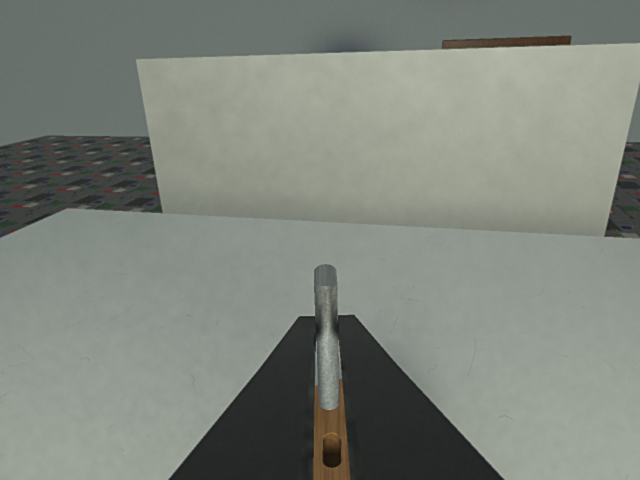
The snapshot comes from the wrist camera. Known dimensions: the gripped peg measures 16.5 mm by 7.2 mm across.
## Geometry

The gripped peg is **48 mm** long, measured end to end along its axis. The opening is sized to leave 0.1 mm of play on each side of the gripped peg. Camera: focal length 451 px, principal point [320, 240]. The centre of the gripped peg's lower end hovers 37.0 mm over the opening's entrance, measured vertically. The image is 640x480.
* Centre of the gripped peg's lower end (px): [328, 394]
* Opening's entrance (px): [331, 449]
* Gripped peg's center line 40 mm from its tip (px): [325, 296]
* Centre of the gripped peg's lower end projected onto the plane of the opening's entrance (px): [331, 469]

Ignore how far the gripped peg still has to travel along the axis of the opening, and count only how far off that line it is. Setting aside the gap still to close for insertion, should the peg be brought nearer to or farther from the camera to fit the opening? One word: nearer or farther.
farther
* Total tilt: 0°
